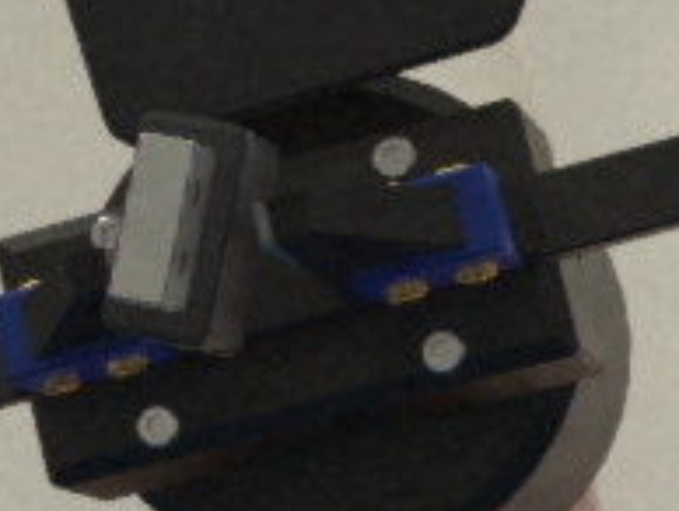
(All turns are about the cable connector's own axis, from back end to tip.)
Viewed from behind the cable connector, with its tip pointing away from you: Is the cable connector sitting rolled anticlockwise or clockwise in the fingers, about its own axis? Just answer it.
Anticlockwise
